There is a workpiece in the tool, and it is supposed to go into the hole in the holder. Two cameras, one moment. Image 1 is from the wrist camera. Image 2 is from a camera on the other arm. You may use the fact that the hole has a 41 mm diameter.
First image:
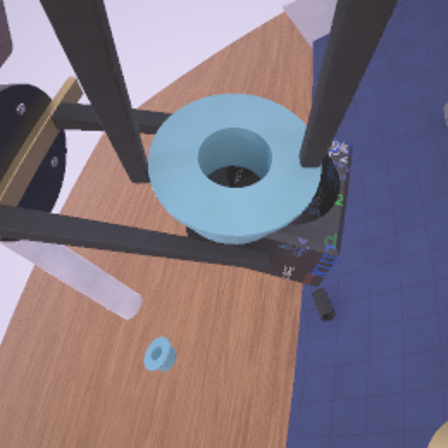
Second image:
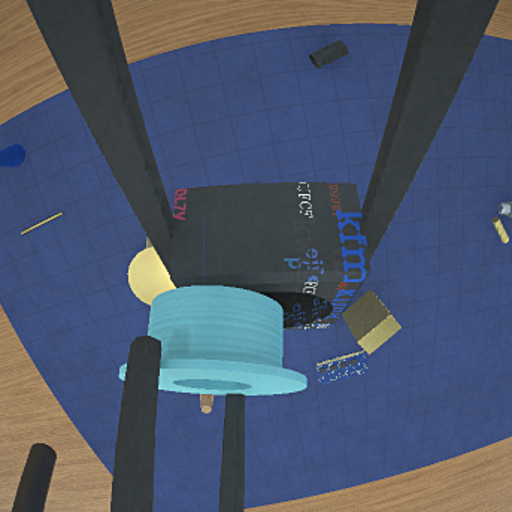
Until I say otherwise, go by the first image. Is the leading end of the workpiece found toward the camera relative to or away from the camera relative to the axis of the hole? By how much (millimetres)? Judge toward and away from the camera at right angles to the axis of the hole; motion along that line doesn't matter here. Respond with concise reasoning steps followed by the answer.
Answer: The first image: leading end at (233, 192), hole at (284, 174)
The second image: leading end at (217, 311), hole at (269, 313)
Let g be the gap along the axis, d the offset away from the first image's camera, and s the offset to the right in the first image
s ≈ -15.6 mm
In the first image it looks -10.5 mm out along the axis: 0.61 g + 0.79 d + 0.07 s = -10.5
In the second image it looks -1.4 mm out along the axis: 0.96 g + 0.29 s = -1.4
Solving: g = 3.3 mm, d = -14.4 mm
Answer: 14.4 mm toward

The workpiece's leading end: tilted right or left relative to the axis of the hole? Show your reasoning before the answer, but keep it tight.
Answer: Leading end at (233, 192)
20 mm back along its center line: (235, 157)
If it were straight, that would be at (238, 154)
The difference has a component of 2.7 px left
At about 3.48 px/mm, that's 2.7 / 3.48 = 0.8 mm
Its tail end leans asin(0.8 / 20) = 2° that way, so its leading end points right
Answer: Right

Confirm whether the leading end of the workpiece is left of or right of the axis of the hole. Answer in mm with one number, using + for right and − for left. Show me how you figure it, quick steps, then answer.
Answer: Leading end at (233, 192), hole at (284, 174)
Gap along the axis ≈ 3.3 mm
Pushed straight in, it lands at (232, 197)
Its miss has a component of 45.4 px left
Scale that way ≈ 2.92 px/mm
Offset = 45.4 / 2.92 = 15.5 mm
Answer: -15.5

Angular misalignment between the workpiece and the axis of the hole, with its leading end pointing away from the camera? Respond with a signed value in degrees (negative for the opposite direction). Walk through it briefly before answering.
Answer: Leading end at (233, 192)
20 mm back along its center line: (235, 157)
If it were straight, that would be at (238, 154)
The difference has a component of 3.7 px toward the camera
At about 2.7 px/mm, that's 3.7 / 2.7 = 1.4 mm
Its tail end leans asin(1.4 / 20) = 4° that way, so its leading end points away from the camera
Answer: 4
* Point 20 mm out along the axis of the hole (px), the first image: (295, 137)
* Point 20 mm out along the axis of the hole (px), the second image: (272, 375)
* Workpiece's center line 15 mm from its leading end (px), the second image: (213, 364)
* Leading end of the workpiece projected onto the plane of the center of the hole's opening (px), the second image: (216, 300)
